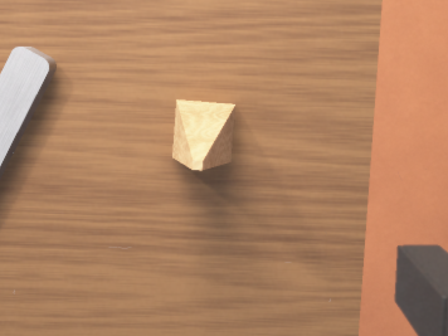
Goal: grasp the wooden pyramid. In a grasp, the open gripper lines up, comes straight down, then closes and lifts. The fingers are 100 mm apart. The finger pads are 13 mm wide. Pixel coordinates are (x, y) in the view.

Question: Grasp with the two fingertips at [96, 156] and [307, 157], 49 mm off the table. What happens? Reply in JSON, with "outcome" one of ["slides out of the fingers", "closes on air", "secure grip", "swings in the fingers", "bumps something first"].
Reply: {"outcome": "secure grip"}
